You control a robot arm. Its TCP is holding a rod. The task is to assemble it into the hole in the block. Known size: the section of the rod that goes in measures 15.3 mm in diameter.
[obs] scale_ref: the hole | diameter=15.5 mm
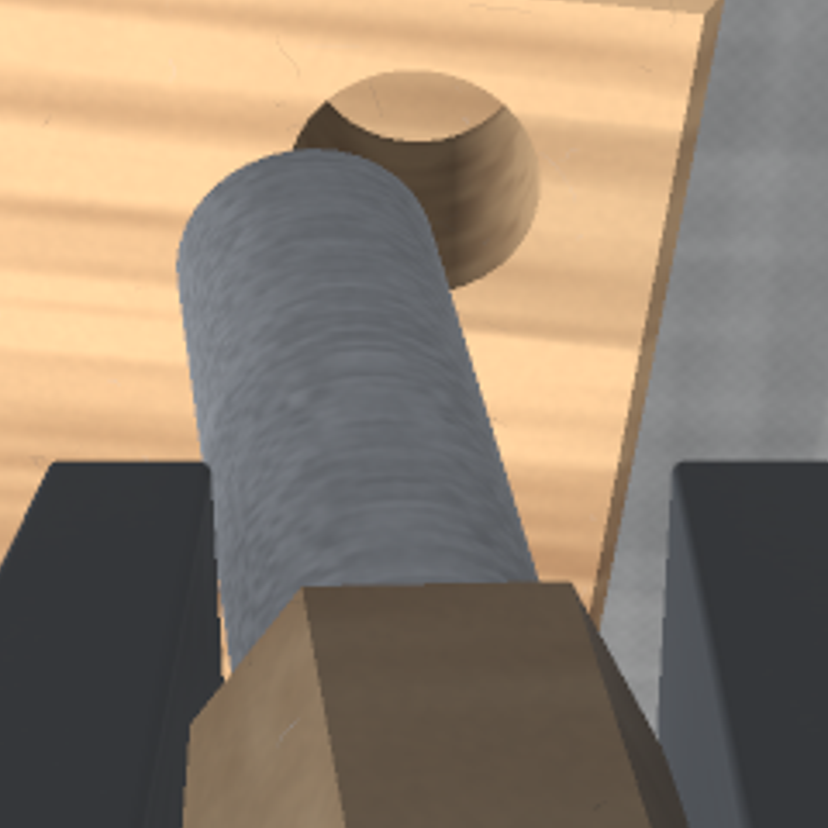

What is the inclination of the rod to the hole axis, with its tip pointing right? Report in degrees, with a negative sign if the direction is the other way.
-9

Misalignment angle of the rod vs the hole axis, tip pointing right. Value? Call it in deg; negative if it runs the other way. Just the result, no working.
-9

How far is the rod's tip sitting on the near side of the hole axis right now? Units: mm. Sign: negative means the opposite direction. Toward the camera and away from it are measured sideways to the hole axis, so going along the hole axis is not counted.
-2

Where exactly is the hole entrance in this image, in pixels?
(413, 186)

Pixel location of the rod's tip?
(306, 265)

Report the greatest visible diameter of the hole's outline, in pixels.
253

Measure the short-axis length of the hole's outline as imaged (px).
223

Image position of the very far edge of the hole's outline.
(406, 294)

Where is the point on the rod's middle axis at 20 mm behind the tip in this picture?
(350, 465)

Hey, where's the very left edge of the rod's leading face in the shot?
(176, 268)

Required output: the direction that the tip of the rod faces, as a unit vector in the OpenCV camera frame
[-0.16, -0.64, 0.75]

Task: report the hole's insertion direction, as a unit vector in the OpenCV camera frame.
[0.00, -0.65, 0.76]

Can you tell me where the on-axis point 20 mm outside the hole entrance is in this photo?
(410, 371)

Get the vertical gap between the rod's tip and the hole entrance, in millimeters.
7

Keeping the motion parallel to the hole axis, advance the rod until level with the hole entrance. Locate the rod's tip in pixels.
(311, 202)

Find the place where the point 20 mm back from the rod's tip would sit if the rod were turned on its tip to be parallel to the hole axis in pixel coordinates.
(289, 468)

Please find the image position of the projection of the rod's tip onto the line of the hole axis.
(412, 249)

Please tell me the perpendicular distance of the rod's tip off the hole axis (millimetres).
6
